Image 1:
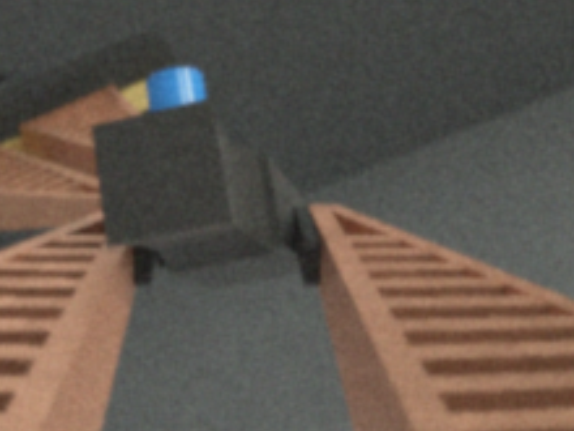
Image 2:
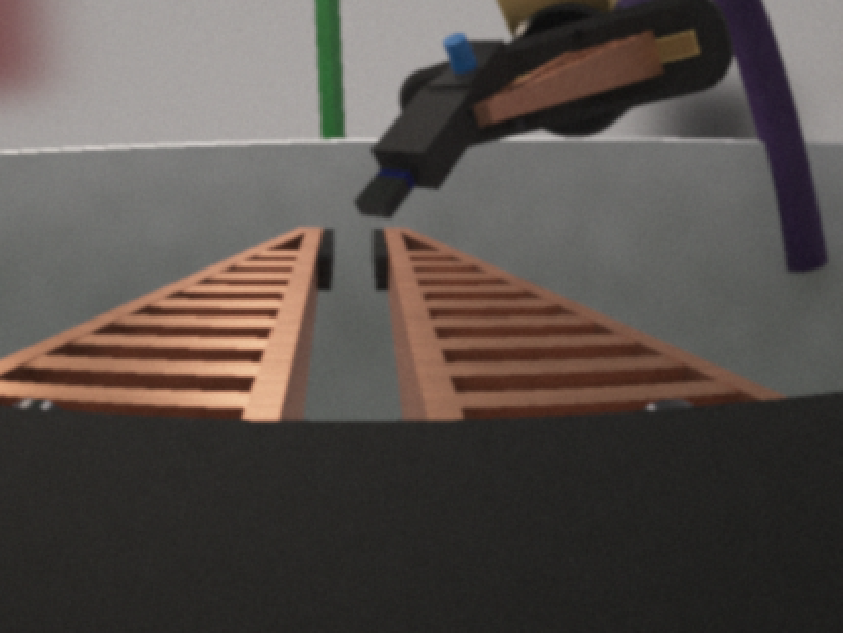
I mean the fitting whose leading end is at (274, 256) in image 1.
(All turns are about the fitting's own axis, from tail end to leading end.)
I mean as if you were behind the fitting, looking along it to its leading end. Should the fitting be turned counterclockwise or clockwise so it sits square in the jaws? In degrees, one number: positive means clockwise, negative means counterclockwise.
+9
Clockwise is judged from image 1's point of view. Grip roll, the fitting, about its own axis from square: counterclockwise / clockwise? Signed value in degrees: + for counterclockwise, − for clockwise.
+9
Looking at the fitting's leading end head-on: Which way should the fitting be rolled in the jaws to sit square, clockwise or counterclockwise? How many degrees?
Counterclockwise, 9 deg
